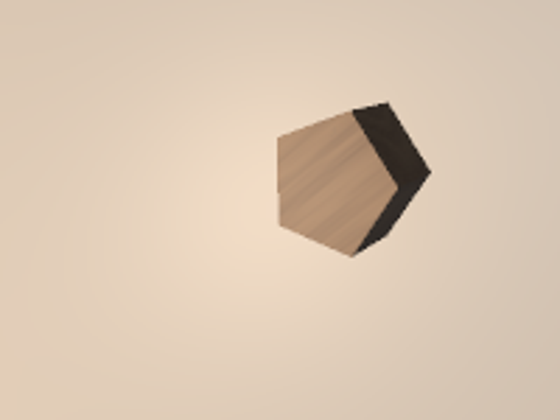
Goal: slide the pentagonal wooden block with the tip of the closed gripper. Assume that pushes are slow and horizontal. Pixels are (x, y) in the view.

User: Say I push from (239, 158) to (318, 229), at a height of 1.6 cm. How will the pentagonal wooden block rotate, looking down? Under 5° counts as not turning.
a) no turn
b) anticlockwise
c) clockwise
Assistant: b
